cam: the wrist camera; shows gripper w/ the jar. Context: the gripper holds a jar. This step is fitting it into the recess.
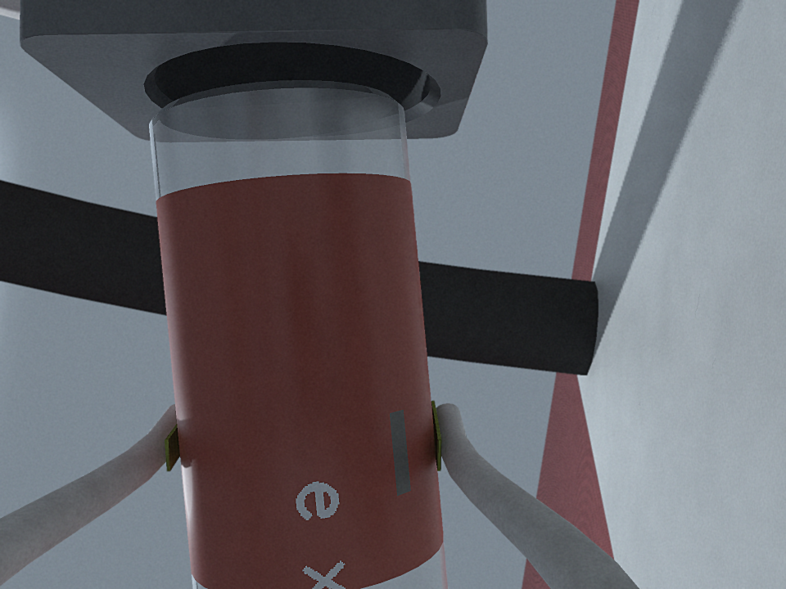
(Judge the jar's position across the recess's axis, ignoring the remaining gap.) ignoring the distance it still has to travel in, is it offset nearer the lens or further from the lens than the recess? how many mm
further from the lens, 3.1 mm

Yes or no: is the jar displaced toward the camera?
No

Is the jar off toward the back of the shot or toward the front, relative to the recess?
Toward the back

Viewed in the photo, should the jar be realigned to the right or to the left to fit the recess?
Right

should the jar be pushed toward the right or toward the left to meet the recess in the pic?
toward the right

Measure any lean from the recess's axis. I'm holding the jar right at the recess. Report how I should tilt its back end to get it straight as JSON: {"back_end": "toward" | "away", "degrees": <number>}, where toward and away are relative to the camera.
{"back_end": "toward", "degrees": 2.8}

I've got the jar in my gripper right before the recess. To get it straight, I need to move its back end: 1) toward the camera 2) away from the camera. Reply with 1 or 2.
1

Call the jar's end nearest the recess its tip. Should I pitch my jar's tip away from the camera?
Yes.

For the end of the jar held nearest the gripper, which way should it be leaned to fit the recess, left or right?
left
